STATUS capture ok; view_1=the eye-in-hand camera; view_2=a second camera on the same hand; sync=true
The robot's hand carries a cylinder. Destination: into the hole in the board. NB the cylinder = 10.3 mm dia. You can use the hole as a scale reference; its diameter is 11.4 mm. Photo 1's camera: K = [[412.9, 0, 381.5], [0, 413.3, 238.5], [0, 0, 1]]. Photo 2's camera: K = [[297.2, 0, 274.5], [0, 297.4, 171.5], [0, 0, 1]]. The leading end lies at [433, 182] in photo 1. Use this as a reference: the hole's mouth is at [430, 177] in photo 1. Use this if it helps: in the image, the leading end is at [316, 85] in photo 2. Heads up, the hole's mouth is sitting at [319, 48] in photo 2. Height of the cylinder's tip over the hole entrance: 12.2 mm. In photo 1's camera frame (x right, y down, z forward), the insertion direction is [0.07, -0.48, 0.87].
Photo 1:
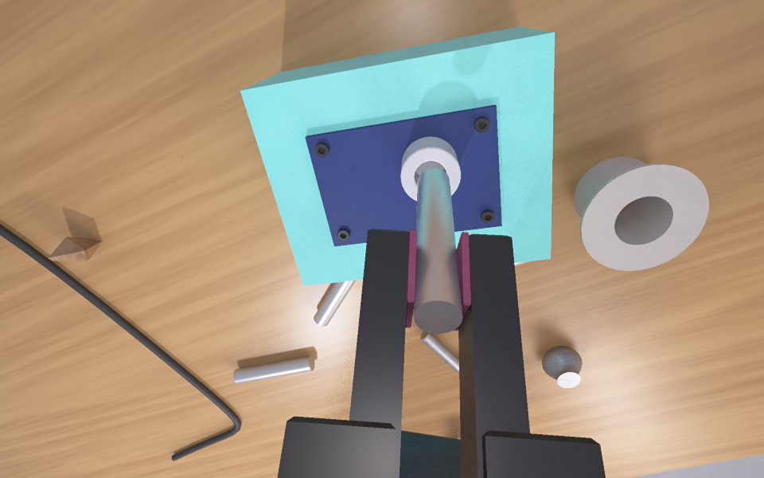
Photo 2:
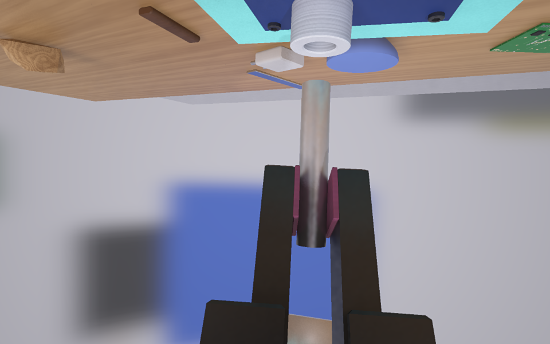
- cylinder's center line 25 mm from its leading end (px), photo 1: [435, 228]
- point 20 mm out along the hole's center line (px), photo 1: [432, 200]
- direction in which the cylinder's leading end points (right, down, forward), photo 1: [0.08, -0.61, 0.79]
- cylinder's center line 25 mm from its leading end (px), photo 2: [313, 153]
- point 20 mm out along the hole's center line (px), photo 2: [316, 105]
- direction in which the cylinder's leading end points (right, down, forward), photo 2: [0.04, -1.00, 0.08]
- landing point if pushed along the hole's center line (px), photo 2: [318, 50]
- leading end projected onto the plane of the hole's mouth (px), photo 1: [432, 169]
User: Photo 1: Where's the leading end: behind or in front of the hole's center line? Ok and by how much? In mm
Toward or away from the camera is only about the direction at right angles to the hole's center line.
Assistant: 3 mm in front
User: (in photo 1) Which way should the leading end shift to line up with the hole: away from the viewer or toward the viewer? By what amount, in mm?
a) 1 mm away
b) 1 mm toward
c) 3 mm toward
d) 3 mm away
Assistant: d
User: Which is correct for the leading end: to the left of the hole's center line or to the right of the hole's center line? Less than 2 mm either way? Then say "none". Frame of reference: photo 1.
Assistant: none
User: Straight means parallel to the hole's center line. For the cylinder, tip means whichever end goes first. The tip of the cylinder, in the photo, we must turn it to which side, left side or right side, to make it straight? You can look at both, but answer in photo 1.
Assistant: left
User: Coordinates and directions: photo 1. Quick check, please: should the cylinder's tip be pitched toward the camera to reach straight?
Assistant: No
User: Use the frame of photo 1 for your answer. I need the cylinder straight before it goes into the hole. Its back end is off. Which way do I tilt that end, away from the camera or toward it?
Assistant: Toward the camera.
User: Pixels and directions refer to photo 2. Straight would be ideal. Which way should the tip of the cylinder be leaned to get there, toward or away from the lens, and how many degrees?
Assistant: Toward the lens, 8°
